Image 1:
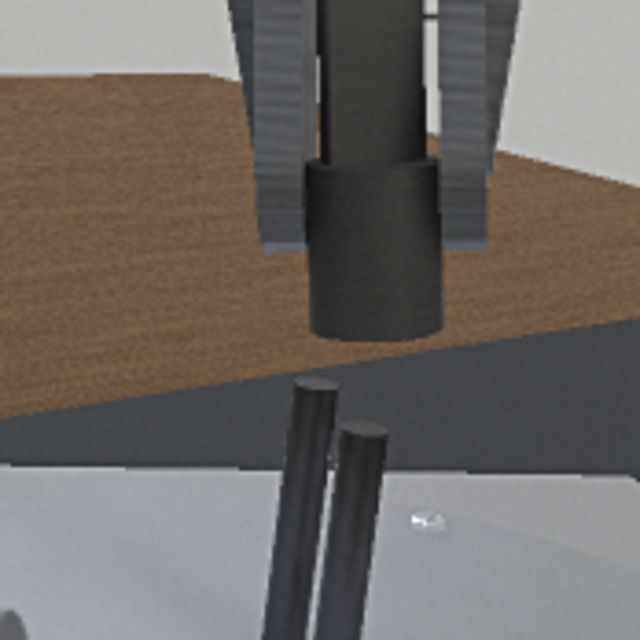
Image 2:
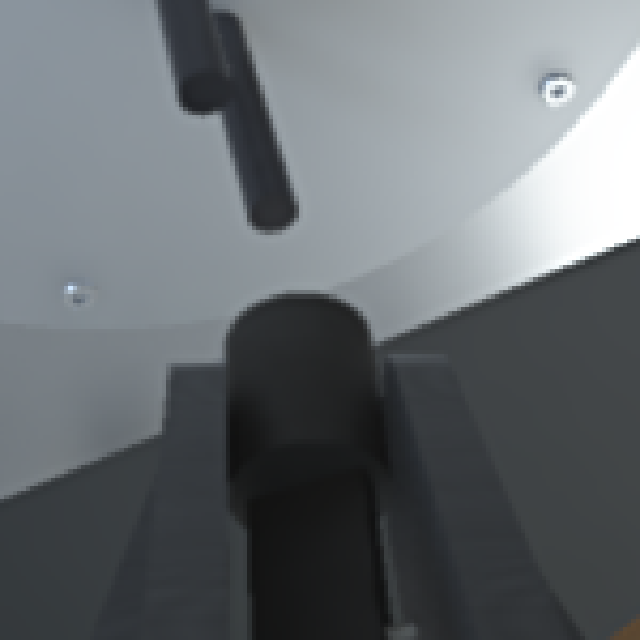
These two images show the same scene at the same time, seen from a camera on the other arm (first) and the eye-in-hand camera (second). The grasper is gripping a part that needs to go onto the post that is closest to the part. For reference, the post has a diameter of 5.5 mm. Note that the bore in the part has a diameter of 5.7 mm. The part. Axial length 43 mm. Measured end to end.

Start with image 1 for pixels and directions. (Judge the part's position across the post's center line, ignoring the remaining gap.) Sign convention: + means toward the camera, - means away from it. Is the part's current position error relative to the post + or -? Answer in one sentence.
The error is +.

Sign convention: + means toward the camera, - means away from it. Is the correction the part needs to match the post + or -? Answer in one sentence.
The correction is -.

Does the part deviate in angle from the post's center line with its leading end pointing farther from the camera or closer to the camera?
Closer
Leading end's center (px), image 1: [377, 329]
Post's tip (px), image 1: [364, 428]
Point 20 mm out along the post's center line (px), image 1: [387, 255]
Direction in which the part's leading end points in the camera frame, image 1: [0.01, 0.99, 0.14]
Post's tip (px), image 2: [273, 214]
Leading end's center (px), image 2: [298, 343]
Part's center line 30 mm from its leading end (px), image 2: [319, 610]
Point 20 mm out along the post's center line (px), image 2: [315, 357]
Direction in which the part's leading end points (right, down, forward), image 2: [-0.03, -0.60, 0.80]
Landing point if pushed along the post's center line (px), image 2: [273, 254]
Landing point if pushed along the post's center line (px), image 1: [362, 442]
